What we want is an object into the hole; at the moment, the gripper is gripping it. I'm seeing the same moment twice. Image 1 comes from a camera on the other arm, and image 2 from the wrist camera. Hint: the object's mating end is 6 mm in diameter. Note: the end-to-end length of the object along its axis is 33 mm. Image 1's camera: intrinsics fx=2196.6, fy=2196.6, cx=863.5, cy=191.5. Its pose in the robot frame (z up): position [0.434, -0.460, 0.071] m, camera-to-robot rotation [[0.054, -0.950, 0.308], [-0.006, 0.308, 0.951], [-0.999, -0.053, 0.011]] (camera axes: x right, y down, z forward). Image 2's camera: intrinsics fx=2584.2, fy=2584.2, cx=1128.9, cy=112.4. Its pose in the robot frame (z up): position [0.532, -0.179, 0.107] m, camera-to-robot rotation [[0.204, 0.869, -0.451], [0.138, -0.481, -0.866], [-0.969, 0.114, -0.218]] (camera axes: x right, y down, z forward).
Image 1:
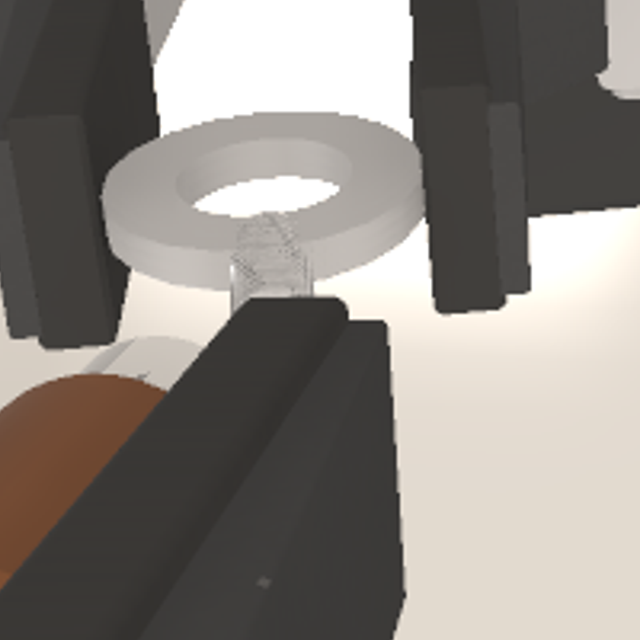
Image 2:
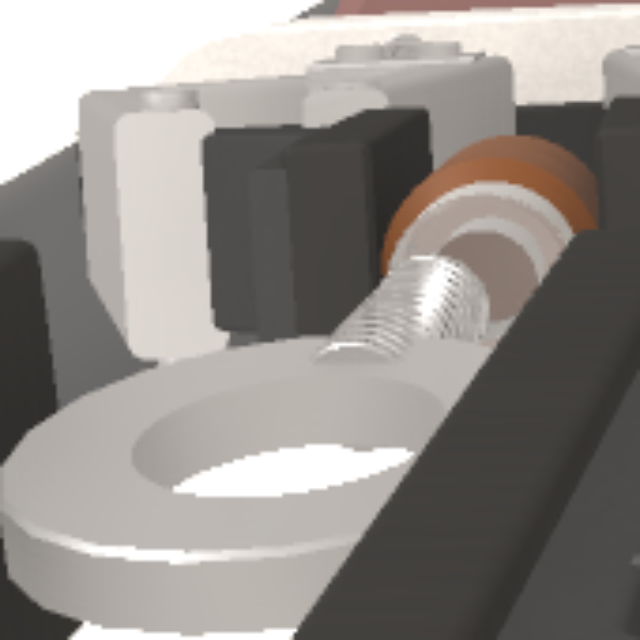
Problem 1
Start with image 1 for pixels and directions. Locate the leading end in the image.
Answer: [274, 325]
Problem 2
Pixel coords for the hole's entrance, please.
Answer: [165, 428]
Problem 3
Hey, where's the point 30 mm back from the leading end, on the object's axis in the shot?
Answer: [264, 147]
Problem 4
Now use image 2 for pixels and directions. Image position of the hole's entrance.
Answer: [481, 285]
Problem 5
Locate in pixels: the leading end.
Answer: [437, 304]
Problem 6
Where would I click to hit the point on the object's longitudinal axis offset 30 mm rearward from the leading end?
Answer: [216, 560]
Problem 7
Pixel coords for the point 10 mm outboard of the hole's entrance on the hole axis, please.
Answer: [469, 306]
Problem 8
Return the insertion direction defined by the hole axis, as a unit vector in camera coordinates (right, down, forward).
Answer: [-0.18, -0.06, 0.98]
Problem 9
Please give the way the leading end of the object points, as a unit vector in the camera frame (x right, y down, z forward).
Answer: [0.05, -0.29, 0.96]
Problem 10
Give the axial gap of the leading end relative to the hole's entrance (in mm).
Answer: 27.6 mm
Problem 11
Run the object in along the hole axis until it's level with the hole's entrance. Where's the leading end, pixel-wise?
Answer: [475, 248]
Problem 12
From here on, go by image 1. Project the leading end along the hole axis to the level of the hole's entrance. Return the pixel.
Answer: [165, 466]
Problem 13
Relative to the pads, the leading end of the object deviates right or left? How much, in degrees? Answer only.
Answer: right, 3°
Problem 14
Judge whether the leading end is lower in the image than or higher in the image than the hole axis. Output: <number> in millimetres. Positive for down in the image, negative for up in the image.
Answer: 2.4
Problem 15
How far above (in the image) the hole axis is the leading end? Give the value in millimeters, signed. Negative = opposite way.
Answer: -2.4
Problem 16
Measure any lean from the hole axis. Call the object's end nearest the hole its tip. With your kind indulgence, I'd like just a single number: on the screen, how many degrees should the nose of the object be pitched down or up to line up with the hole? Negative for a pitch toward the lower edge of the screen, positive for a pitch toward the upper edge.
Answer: +13°
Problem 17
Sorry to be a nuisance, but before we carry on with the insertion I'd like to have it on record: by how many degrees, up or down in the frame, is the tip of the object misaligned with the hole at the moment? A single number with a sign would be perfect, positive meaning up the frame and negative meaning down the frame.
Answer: -13°
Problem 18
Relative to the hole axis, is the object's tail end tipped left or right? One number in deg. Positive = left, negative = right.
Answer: 13
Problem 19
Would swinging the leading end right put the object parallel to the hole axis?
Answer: no
